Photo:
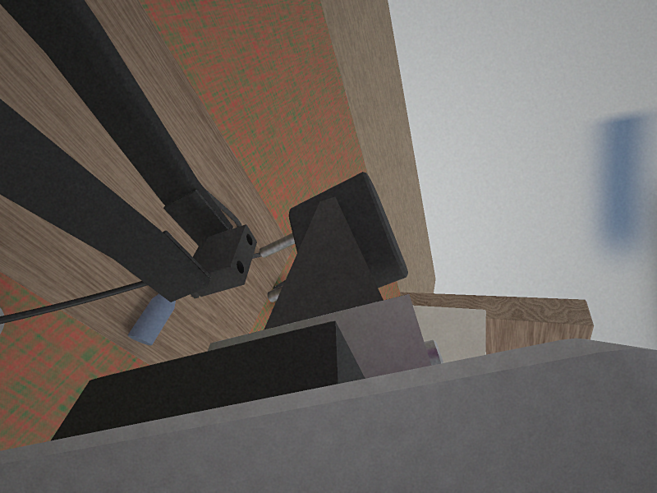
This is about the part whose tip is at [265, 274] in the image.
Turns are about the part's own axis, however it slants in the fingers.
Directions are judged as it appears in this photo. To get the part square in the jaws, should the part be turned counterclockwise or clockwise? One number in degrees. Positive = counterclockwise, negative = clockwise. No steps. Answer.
-31
